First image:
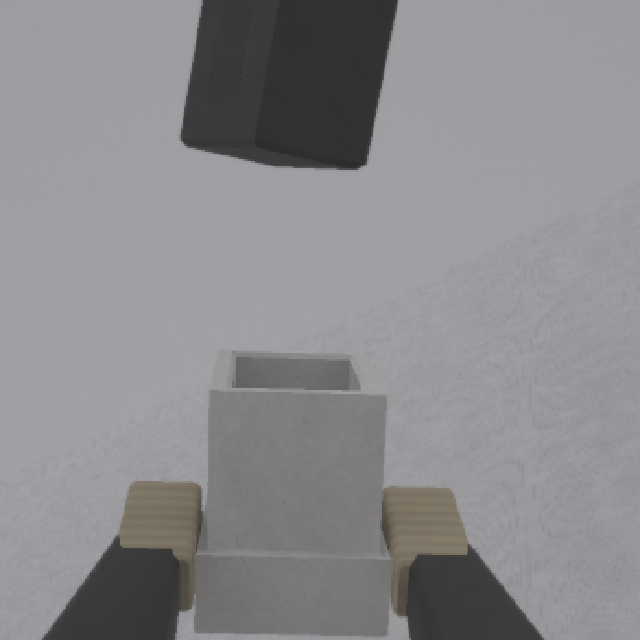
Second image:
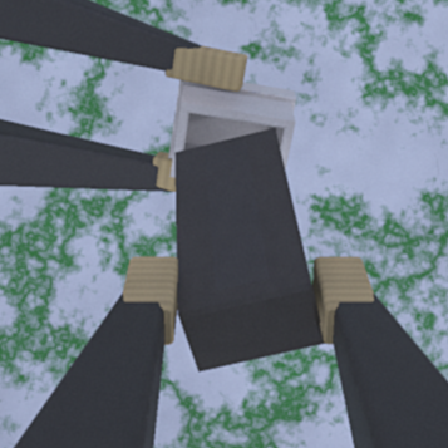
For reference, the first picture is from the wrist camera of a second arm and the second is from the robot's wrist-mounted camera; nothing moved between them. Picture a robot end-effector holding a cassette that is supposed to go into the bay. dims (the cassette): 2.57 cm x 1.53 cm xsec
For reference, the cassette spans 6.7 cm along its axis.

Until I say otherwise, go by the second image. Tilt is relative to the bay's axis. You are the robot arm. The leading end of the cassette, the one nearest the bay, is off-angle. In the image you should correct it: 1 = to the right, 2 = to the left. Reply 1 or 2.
1
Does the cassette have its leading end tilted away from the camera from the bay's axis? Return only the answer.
no
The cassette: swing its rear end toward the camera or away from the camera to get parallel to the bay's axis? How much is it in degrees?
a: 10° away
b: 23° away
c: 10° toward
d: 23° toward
c
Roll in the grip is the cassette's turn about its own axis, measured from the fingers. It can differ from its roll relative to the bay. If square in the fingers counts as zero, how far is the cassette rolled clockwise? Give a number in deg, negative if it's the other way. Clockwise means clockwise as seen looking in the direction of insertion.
-14
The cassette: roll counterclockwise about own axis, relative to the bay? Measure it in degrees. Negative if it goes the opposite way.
+24
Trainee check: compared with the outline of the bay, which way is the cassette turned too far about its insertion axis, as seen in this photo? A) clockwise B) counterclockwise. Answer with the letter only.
B
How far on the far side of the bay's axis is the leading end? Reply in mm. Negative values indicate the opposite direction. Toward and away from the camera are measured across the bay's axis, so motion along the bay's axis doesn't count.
-4.6
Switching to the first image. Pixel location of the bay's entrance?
[295, 370]
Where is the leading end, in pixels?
[267, 158]
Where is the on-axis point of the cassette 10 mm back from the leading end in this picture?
[281, 78]
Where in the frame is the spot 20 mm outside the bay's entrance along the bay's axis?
[300, 219]
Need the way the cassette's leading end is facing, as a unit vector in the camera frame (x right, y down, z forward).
[-0.18, 0.97, 0.19]
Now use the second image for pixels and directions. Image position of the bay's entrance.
[232, 149]
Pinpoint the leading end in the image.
[231, 164]
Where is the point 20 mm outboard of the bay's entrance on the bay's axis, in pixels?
[232, 172]
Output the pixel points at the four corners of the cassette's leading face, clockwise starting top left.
[179, 152], [272, 129], [283, 176], [193, 198]
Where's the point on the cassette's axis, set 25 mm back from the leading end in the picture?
[238, 216]
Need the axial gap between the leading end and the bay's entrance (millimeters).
27.6 mm
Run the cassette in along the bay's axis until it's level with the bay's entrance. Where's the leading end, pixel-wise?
[231, 133]
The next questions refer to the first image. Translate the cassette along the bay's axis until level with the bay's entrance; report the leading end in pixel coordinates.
[262, 370]
